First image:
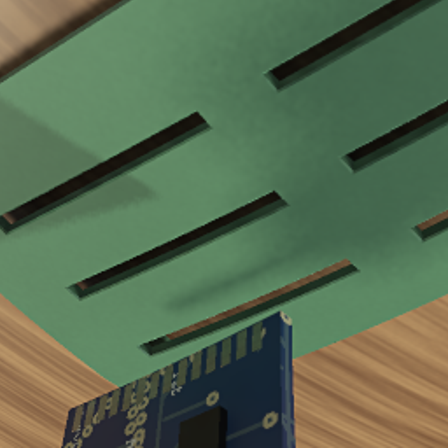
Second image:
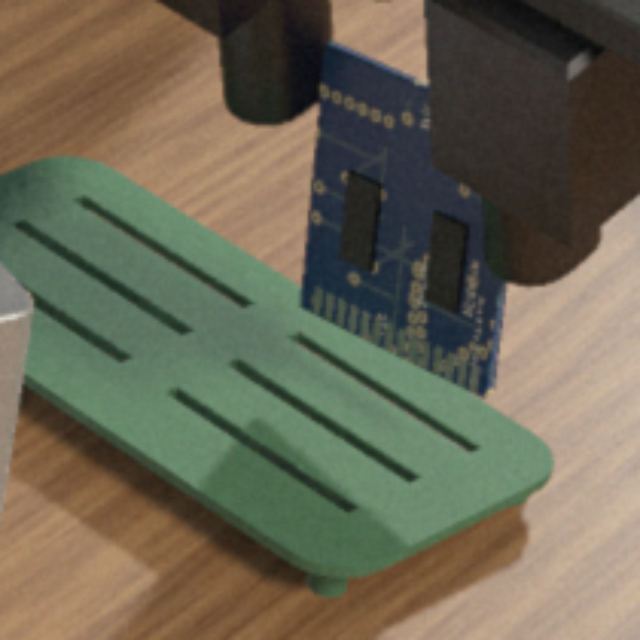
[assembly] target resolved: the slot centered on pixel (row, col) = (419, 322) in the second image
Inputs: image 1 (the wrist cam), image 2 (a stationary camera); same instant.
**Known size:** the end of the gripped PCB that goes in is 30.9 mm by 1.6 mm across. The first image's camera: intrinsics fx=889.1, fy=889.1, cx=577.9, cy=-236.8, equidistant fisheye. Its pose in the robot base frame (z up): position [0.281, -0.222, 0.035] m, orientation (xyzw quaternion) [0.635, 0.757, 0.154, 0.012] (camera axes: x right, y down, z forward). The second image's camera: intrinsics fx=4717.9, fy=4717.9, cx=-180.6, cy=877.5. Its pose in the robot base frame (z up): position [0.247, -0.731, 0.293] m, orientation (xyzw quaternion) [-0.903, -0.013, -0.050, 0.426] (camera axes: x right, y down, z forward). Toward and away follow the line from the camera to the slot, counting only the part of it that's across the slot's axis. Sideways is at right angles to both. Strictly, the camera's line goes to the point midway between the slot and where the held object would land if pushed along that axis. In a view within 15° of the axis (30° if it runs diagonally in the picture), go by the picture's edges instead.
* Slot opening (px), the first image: (167, 252)
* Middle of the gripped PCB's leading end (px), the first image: (171, 369)
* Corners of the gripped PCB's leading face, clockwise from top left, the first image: (69, 408), (280, 308), (291, 317), (80, 416)
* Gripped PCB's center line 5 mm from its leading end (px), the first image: (167, 405)
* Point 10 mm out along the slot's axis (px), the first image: (149, 322)
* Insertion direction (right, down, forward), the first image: [-0.18, -0.25, 0.95]
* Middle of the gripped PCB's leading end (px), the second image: (394, 351)
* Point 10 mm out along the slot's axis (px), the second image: (336, 352)
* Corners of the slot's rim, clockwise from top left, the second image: (227, 364), (238, 359), (420, 476), (409, 481)
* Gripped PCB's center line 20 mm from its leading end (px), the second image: (410, 207)
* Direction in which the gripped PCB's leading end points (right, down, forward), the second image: [-0.03, 0.82, 0.58]
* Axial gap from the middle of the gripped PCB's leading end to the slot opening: 10 mm
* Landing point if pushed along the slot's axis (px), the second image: (381, 417)
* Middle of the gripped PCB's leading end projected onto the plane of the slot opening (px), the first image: (186, 300)
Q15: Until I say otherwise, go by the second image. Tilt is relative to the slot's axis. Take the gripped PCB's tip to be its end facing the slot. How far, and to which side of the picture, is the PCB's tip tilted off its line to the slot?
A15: 5° to the right
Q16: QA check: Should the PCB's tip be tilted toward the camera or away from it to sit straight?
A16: The tip should be tilted 3° away from the camera.
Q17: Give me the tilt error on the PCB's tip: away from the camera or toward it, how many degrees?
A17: Toward the camera, 3°
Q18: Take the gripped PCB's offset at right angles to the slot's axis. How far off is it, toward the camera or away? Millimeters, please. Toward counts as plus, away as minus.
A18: -3 mm
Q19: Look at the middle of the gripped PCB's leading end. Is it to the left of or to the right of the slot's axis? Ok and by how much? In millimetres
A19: Right, 7 mm
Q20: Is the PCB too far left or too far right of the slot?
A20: right
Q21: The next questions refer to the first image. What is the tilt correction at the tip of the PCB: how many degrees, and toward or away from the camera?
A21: 5° toward the camera
